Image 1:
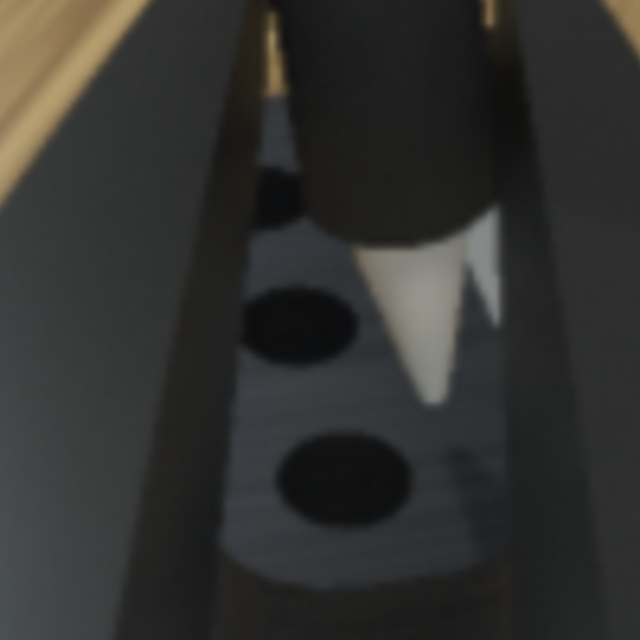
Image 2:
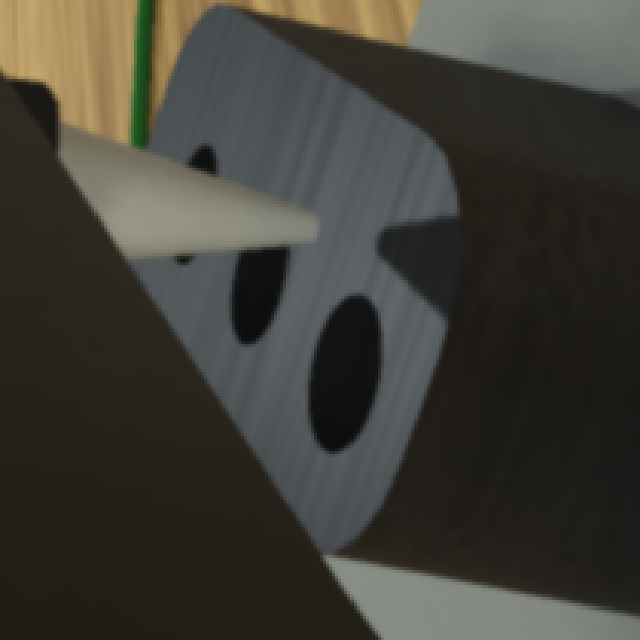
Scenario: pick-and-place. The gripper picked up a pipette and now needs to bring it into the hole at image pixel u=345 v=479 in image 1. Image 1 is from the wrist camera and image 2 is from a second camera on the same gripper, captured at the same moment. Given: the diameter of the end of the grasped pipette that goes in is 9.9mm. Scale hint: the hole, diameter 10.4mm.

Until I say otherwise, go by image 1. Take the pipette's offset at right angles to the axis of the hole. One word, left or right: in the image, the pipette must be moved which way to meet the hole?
left
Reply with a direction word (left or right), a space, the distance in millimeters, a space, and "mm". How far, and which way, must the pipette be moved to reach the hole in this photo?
left 6.5 mm
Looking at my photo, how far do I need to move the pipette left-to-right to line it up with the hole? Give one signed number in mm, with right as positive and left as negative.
-6.5 mm
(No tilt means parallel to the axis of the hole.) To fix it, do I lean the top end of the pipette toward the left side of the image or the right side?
Right side
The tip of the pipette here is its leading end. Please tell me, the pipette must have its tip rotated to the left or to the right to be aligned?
To the left.
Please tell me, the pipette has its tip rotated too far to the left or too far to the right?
Too far to the right.
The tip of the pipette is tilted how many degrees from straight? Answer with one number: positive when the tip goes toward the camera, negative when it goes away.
+5°
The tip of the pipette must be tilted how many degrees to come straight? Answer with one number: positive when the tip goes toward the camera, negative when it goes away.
-5°
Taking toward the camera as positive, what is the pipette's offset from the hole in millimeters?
-6.3 mm
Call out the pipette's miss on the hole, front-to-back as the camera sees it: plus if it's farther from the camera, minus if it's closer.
+6.3 mm
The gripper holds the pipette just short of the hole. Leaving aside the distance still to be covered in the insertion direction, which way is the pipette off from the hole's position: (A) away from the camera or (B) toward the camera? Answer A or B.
A
